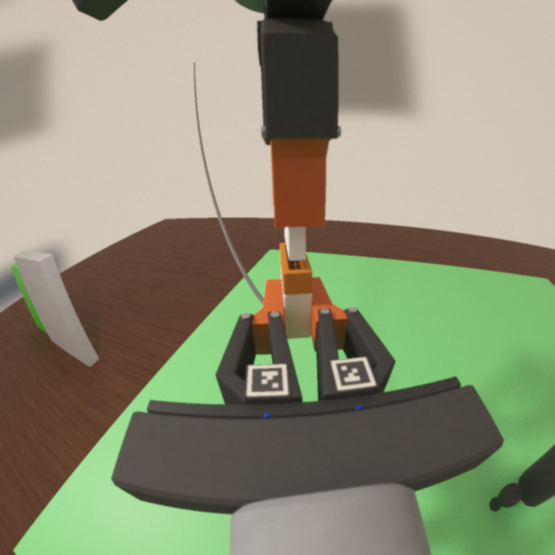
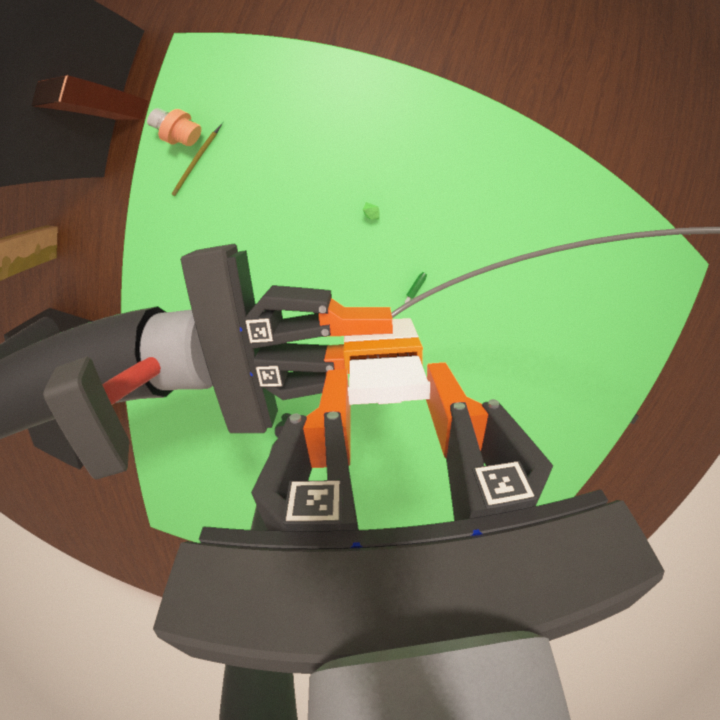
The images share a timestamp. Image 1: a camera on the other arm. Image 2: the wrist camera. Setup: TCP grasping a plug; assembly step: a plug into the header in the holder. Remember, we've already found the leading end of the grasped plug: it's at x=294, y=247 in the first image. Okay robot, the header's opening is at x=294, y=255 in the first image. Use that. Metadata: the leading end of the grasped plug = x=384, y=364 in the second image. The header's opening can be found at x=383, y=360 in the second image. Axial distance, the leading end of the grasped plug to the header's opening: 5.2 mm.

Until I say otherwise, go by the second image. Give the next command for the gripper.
It's lined up and straight, so slide it straight in.
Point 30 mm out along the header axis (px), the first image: x=293, y=205
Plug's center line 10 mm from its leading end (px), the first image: x=293, y=230
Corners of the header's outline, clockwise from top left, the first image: x=284, y=244, x=298, y=243, x=306, y=269, x=288, y=270
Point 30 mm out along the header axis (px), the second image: x=388, y=388
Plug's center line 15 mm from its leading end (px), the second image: x=386, y=378
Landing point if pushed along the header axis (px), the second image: x=383, y=360
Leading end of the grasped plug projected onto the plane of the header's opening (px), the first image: x=294, y=255
